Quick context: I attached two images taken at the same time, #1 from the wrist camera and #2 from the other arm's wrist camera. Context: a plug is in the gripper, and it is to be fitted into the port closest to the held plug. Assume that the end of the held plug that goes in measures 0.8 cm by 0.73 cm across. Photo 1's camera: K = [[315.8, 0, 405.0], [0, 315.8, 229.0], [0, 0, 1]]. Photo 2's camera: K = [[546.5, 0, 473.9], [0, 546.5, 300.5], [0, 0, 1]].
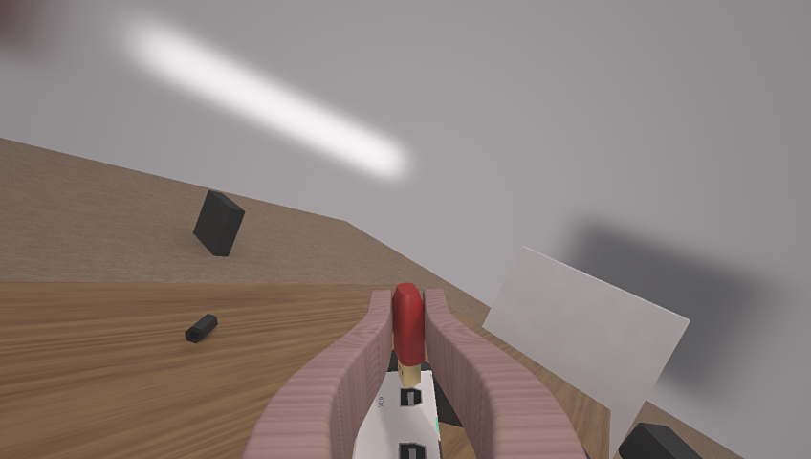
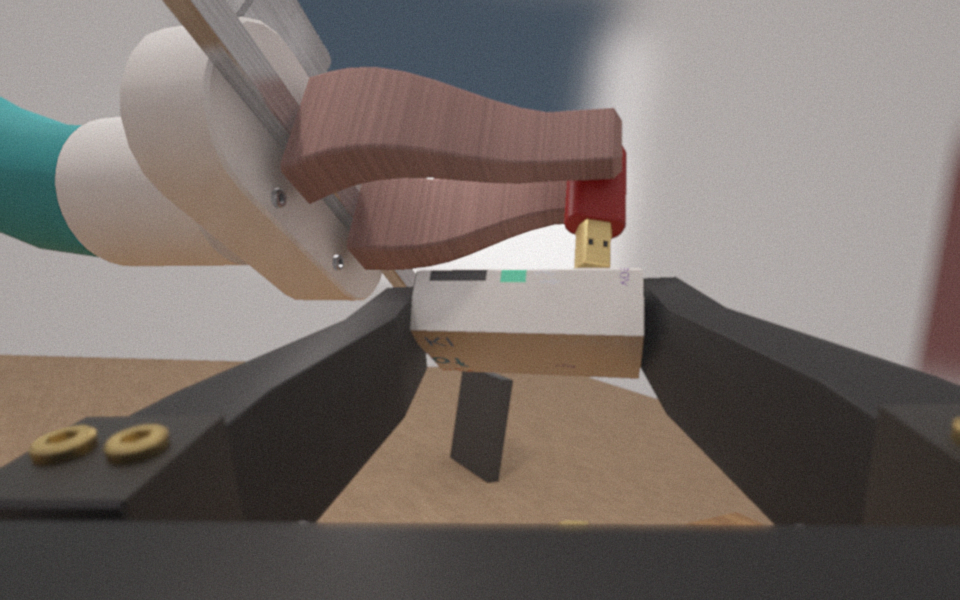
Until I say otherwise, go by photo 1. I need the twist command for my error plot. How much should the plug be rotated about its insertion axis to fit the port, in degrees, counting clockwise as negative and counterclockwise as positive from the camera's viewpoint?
-18°
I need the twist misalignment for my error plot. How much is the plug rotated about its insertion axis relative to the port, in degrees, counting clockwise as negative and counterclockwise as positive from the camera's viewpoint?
18°
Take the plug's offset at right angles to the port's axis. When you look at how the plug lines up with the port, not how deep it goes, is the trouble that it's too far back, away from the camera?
Yes
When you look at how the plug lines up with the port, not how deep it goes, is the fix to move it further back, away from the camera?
No
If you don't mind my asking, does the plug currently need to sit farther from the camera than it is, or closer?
closer
